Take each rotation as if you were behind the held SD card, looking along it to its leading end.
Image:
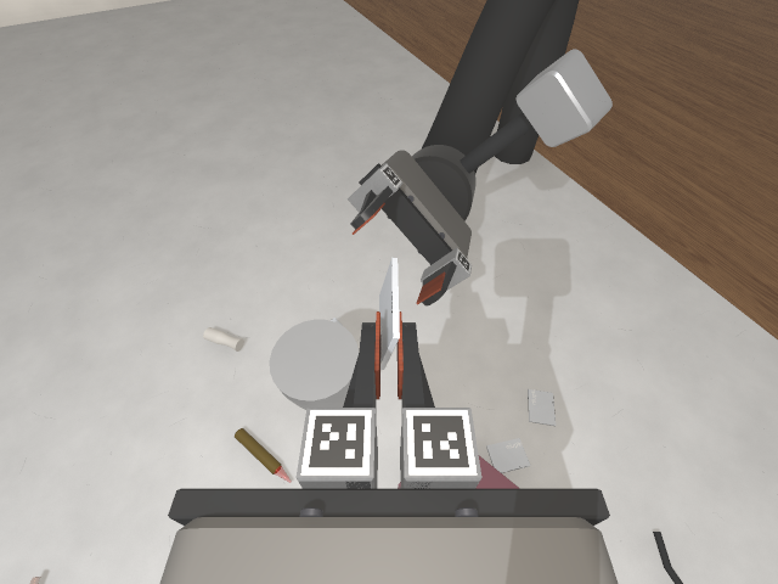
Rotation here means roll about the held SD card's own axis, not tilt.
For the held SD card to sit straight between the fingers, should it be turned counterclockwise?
Yes
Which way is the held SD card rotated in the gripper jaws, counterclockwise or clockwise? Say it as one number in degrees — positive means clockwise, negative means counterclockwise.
12
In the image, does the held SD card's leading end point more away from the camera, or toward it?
Away
